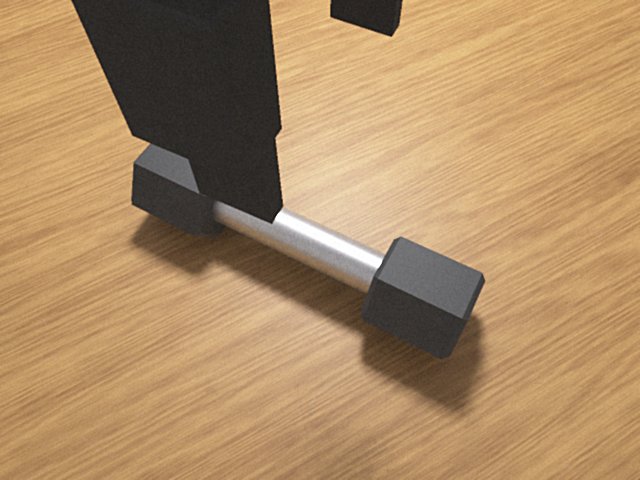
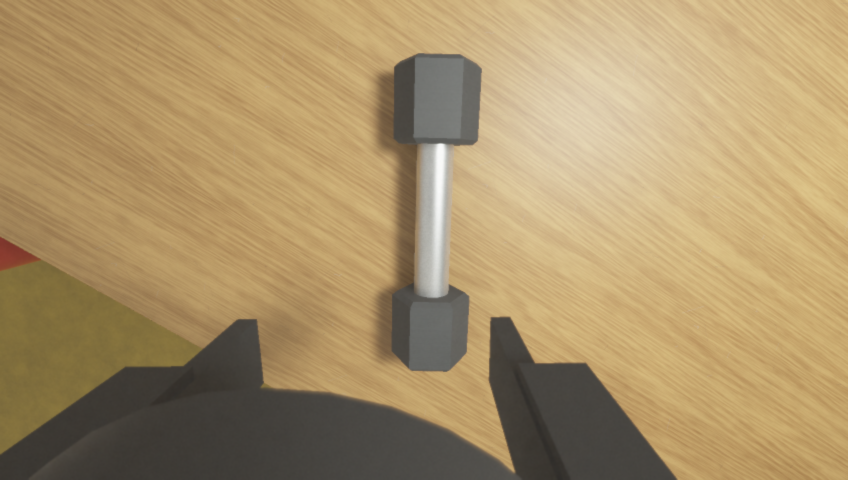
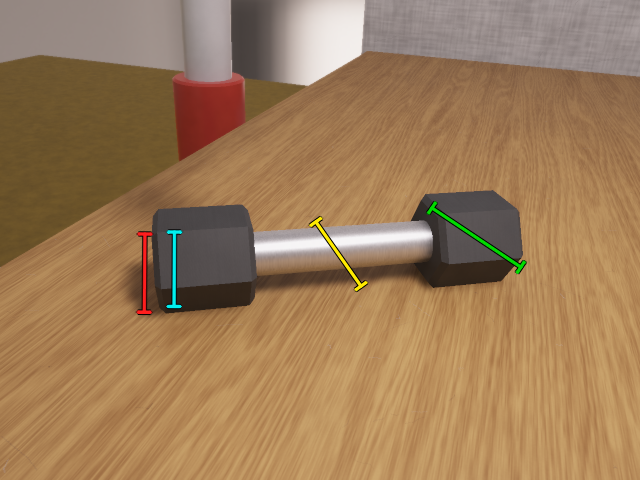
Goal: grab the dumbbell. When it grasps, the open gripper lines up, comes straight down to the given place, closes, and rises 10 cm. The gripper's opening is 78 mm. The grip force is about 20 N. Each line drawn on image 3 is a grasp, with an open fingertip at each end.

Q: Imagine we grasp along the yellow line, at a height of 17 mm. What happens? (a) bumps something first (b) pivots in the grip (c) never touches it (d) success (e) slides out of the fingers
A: d
